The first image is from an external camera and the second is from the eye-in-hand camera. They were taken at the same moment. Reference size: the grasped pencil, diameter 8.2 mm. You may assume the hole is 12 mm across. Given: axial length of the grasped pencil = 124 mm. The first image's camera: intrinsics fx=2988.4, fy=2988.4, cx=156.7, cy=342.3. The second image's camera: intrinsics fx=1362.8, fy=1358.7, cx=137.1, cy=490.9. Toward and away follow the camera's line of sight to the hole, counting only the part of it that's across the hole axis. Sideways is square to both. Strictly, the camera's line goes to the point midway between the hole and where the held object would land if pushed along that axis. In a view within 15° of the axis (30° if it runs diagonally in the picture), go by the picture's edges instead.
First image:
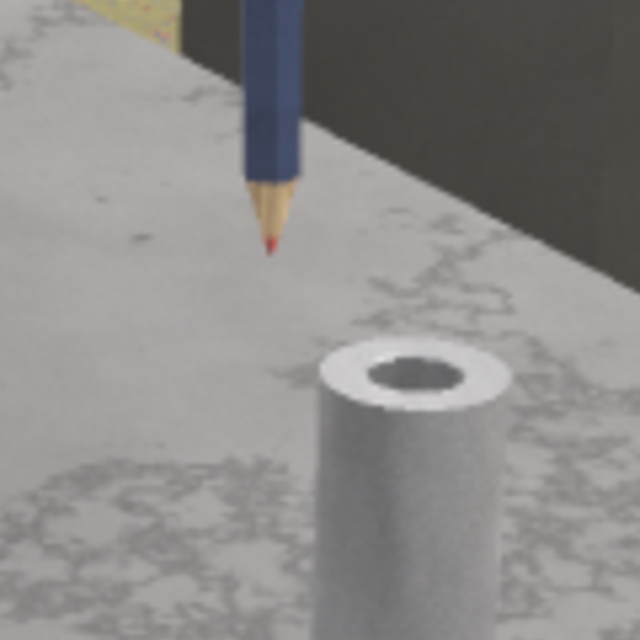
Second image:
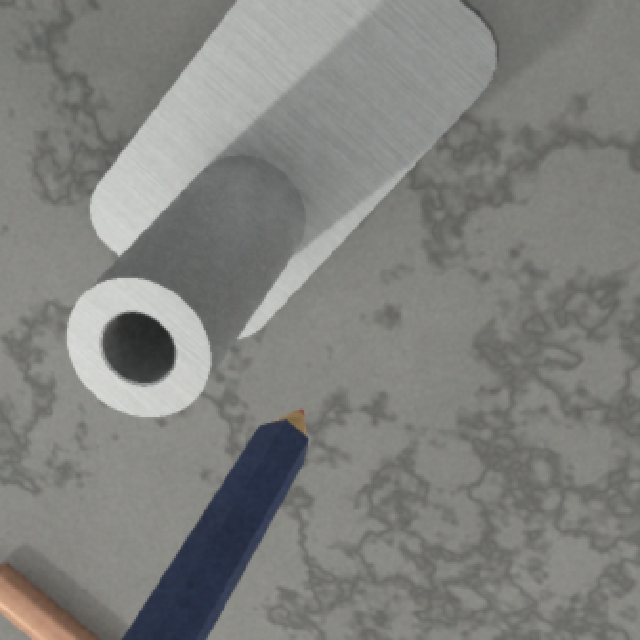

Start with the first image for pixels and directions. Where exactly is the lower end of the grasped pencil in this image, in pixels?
(271, 253)
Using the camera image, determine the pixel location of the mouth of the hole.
(415, 373)
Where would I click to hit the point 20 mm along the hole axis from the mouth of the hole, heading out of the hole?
(422, 221)
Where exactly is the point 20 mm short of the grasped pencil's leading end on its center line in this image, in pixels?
(271, 108)
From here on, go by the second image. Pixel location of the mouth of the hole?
(137, 349)
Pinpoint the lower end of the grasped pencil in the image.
(301, 411)
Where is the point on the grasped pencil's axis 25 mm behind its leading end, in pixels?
(253, 491)
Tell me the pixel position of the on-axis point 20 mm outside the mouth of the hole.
(90, 407)
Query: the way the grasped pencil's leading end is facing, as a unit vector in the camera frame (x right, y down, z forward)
[0.35, -0.47, 0.82]
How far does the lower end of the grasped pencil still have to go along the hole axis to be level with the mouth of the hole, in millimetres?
7.6 mm
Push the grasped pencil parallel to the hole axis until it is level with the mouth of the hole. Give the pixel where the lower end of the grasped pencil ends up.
(313, 388)
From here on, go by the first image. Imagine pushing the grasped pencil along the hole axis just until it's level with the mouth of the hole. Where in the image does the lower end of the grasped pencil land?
(269, 308)
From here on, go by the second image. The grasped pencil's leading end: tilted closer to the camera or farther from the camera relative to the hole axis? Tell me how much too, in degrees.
1.8 degrees farther
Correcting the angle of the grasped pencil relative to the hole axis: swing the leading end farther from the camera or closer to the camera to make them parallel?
Closer
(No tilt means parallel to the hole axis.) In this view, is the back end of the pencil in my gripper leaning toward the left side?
Yes
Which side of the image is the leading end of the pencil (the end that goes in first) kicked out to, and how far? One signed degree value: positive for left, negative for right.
-1.6°
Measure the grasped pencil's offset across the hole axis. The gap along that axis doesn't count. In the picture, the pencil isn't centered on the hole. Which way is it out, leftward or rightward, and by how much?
Rightward, 25.6 mm
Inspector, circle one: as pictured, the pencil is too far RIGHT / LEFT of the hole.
Right
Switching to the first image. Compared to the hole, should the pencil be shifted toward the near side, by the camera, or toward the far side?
Toward the near side, 20.8 mm.
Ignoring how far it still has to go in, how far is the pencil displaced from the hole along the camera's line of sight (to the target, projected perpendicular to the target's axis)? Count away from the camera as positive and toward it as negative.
+20.8 mm
